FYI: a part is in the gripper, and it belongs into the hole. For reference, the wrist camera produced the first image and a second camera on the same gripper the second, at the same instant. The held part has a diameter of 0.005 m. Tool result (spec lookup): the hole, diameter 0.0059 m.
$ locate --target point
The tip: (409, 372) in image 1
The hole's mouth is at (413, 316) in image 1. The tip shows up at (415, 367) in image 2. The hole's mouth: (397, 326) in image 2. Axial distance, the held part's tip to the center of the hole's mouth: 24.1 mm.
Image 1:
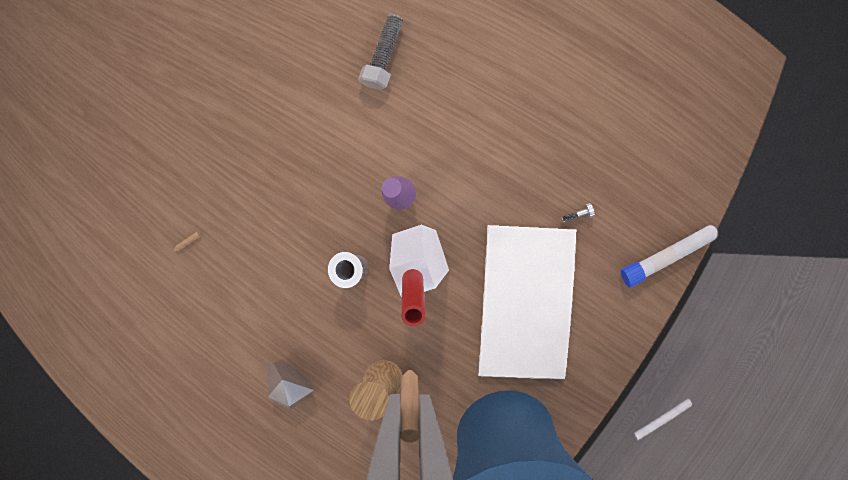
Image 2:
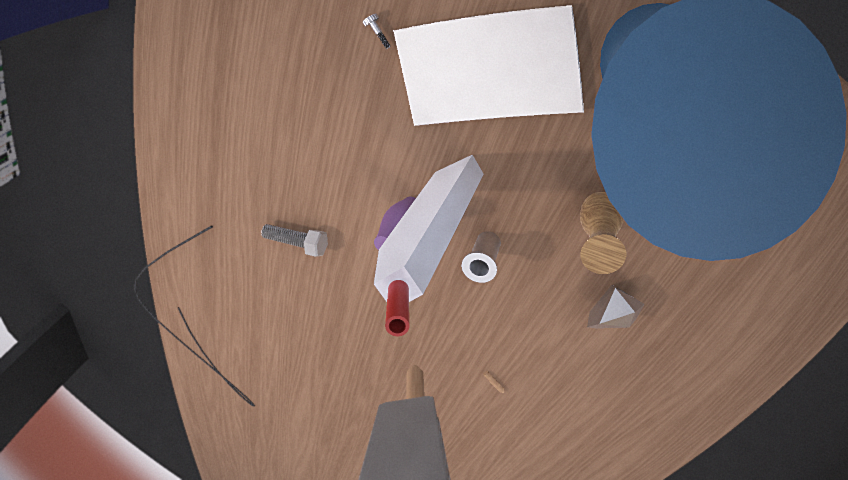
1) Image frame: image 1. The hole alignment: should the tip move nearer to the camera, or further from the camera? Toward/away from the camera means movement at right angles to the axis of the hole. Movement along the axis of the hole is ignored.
Nearer
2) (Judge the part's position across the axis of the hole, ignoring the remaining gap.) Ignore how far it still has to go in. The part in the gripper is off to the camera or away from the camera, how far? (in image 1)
Away from the camera, 5.5 mm.
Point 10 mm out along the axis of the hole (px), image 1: (413, 332)
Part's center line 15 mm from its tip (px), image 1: (409, 405)
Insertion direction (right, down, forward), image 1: [-0.03, -0.37, 0.93]
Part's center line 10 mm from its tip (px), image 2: (415, 388)
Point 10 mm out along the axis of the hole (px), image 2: (396, 342)
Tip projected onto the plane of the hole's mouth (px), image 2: (413, 326)
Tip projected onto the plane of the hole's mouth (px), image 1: (409, 329)
